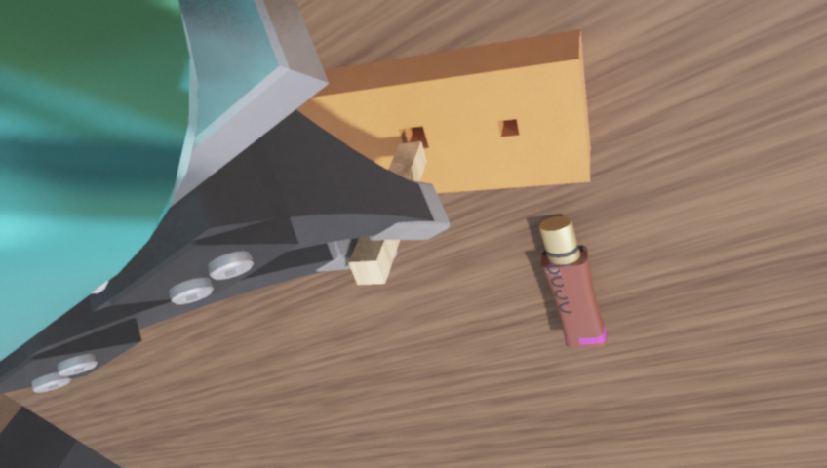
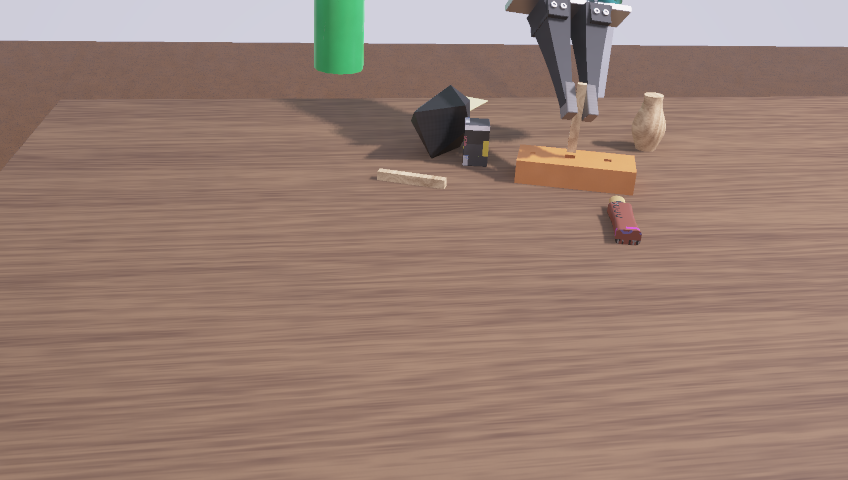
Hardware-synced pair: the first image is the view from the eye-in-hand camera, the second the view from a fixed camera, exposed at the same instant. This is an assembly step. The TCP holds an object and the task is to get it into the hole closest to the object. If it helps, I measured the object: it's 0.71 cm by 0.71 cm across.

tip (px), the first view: (412, 152)
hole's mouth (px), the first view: (413, 138)
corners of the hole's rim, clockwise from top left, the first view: (398, 128), (422, 125), (429, 148), (405, 150)
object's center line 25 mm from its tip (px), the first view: (394, 201)
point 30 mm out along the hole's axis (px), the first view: (389, 199)
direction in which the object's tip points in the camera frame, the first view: [0.20, -0.63, 0.75]
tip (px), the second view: (571, 151)
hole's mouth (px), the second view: (570, 156)
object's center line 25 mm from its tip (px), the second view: (576, 120)
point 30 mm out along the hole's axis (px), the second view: (574, 120)
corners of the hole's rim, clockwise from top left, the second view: (565, 154), (575, 155), (575, 158), (564, 157)
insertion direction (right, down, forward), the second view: [-0.04, 0.90, 0.43]
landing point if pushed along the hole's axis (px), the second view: (570, 157)
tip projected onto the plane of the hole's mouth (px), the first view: (416, 143)

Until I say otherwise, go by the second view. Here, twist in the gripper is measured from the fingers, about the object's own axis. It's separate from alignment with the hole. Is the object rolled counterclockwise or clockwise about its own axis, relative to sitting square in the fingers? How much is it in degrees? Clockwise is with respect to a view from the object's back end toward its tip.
25 degrees clockwise

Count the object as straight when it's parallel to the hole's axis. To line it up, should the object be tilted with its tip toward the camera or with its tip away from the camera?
Tilt it 3° with its tip away from the camera.

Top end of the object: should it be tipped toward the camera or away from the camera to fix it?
toward

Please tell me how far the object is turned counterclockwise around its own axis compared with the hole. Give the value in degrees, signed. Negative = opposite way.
0

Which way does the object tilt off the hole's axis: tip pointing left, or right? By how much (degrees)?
2 degrees left

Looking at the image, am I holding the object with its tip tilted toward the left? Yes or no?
Yes

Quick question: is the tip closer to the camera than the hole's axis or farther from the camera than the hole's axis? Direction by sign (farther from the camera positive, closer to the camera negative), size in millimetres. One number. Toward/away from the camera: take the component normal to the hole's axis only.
-1.9

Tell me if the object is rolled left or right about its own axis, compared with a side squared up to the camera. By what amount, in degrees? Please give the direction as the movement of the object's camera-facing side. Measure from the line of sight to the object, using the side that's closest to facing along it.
Unclear from this view: probably between 11 degrees left and 41 degrees right. I'd look again from closer, or from another side.
